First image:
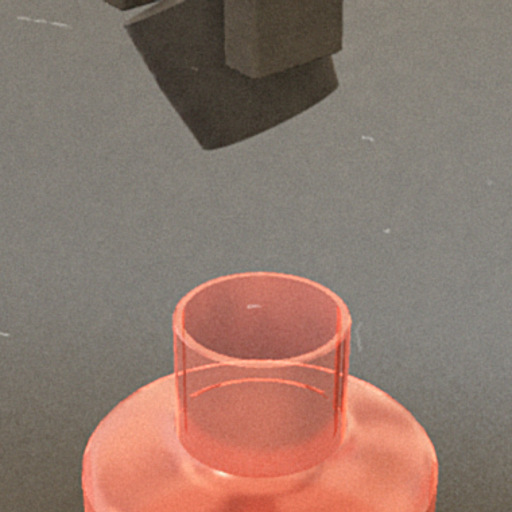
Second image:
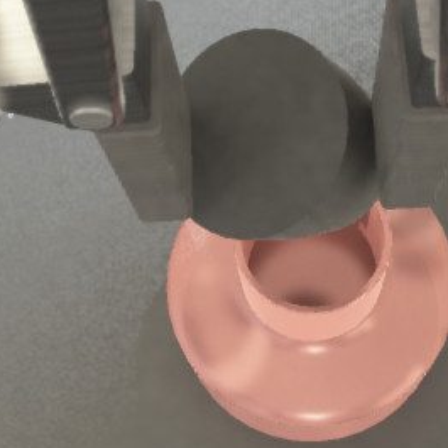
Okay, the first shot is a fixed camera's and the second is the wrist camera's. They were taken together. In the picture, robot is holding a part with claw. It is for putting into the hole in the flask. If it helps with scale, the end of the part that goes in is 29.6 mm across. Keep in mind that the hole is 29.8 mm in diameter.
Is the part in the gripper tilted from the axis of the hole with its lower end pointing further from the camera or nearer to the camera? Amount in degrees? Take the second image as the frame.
further, 14.9°

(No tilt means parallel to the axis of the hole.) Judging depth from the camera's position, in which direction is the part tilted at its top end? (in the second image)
Toward the camera's position

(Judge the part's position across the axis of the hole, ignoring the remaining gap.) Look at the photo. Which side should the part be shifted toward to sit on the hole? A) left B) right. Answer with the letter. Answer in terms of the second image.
A

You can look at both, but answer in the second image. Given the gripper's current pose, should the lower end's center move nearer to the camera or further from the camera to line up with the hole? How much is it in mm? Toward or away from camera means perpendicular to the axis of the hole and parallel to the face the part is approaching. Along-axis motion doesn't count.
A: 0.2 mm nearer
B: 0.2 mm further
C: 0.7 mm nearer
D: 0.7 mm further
C

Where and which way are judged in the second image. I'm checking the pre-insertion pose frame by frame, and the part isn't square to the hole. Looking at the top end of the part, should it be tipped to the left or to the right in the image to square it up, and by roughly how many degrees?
To the right, about 26.1°
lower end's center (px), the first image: (270, 115)
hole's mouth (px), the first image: (262, 316)
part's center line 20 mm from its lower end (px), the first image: (218, 5)
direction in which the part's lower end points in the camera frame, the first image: [0.42, 0.85, 0.32]
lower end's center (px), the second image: (320, 156)
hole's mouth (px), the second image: (312, 236)
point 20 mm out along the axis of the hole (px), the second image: (313, 202)
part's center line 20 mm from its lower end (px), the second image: (262, 136)
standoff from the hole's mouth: 40.4 mm
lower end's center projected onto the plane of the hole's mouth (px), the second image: (317, 233)
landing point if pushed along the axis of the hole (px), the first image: (268, 317)

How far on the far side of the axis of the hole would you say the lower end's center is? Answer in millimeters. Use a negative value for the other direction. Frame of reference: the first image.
-0.5
